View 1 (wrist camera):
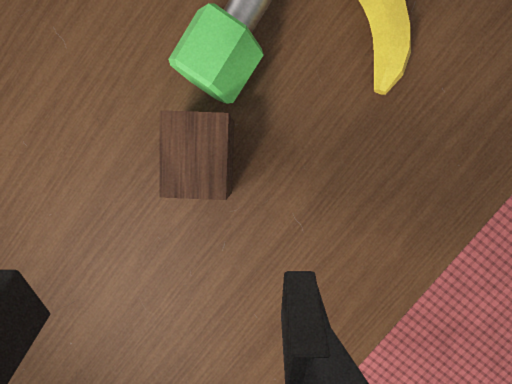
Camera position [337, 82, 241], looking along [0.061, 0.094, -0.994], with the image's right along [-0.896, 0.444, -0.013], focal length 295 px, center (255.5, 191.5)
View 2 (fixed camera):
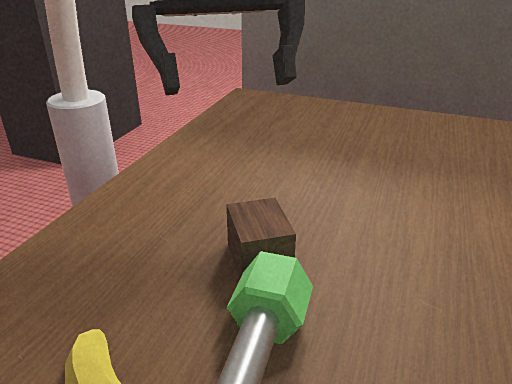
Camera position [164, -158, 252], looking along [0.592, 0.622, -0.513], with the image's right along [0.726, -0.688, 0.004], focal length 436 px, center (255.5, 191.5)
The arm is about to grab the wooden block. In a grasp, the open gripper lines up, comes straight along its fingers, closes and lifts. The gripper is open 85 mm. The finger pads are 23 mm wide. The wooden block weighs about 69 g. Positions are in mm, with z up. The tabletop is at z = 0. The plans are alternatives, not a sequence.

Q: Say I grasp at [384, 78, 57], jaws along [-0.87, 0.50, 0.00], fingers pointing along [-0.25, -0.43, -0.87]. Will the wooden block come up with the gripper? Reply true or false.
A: false

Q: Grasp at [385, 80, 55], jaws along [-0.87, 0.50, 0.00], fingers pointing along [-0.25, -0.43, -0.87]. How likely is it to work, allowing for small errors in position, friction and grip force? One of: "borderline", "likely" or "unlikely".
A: unlikely

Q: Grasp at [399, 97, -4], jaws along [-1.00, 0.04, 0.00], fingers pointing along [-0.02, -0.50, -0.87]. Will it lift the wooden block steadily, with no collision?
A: No.
